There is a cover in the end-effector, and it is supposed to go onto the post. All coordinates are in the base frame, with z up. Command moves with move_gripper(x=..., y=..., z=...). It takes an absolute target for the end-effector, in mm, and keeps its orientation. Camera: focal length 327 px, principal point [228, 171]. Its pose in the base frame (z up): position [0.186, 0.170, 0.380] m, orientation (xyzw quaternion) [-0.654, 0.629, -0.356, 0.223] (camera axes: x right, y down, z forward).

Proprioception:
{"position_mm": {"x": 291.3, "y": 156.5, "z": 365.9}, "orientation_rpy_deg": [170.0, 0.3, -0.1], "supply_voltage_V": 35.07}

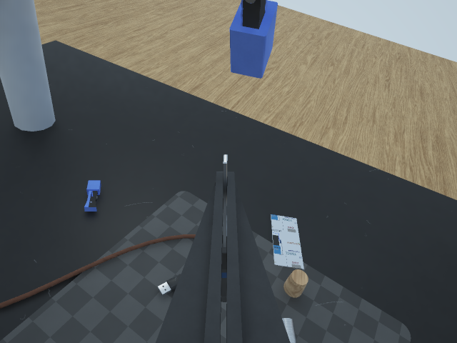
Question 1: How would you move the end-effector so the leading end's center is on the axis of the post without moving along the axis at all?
move_gripper(x=293.2, y=166.2, z=364.2)
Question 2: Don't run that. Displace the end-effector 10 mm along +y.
move_gripper(x=291.3, y=166.5, z=365.9)
